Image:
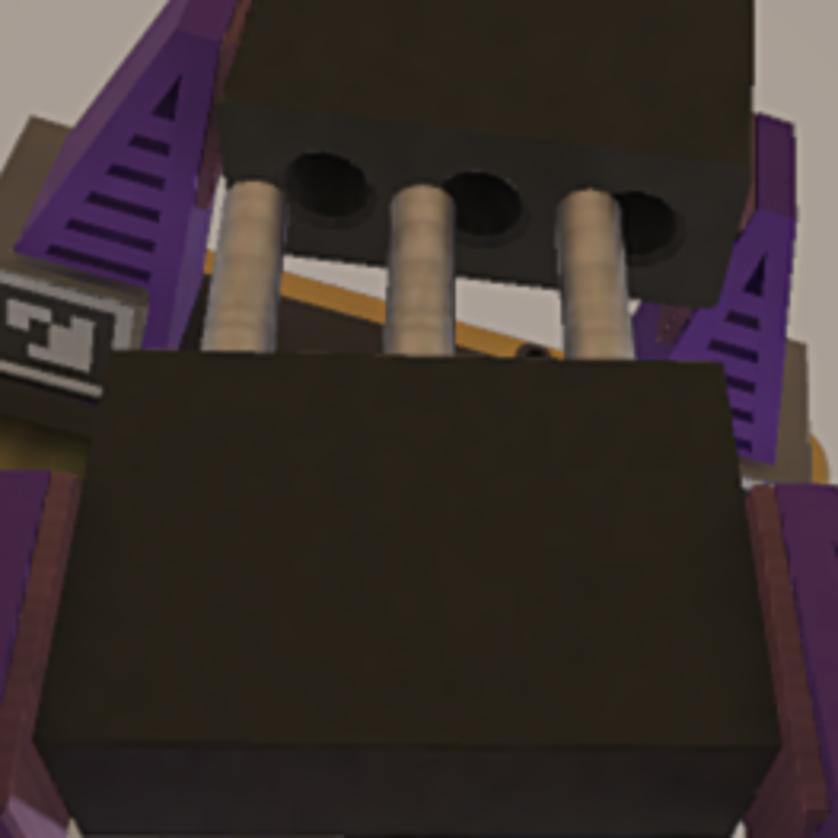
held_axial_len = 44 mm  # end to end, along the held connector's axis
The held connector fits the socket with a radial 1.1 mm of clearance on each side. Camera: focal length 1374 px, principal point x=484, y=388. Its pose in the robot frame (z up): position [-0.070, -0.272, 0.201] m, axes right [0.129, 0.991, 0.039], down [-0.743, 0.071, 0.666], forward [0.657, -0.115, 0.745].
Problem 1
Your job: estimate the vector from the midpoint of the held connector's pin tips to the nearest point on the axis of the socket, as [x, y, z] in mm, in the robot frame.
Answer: [0.3, 3.1, 4.8]
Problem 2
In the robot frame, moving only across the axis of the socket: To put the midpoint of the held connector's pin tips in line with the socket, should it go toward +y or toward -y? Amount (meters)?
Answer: 0.0031 m +y
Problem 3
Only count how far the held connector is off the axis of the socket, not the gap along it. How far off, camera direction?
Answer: 4.1 mm too close to the camera.
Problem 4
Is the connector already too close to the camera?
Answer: Yes
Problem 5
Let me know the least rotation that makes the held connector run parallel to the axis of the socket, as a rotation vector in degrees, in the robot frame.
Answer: [0, -1, 8]
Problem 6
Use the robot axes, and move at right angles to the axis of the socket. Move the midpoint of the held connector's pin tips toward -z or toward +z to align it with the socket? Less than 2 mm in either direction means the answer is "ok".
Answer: +z
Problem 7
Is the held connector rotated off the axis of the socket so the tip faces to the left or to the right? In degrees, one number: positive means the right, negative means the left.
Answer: -8
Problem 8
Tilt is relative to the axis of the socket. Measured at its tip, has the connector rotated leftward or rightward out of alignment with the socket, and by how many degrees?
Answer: Leftward, 8°
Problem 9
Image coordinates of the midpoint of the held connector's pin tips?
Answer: x=422, y=209
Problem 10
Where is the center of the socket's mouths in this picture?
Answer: x=477, y=211
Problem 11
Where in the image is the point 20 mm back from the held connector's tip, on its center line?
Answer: x=418, y=432
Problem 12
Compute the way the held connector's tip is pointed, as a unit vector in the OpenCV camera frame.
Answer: [-0.01, -0.79, 0.62]
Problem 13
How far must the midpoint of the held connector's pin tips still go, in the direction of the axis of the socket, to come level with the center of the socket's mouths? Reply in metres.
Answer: 0.0051 m
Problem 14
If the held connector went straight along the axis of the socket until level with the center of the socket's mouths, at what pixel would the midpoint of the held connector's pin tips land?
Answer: x=433, y=161
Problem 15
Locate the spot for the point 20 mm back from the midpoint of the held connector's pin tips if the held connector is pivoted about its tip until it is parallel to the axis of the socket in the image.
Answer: x=374, y=429
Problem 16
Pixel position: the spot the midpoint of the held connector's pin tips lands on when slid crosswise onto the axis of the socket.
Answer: x=468, y=258
